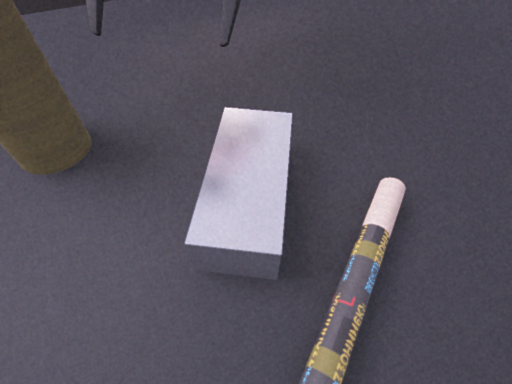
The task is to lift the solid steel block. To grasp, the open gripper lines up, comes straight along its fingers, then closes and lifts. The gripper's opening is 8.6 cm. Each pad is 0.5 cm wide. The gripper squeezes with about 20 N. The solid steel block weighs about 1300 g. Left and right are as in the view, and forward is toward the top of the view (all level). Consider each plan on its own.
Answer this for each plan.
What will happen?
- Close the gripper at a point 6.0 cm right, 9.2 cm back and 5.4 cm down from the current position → It's held firmly, and lifts cleanly.
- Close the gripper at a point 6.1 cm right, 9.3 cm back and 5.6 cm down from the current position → It's held firmly, and lifts cleanly.
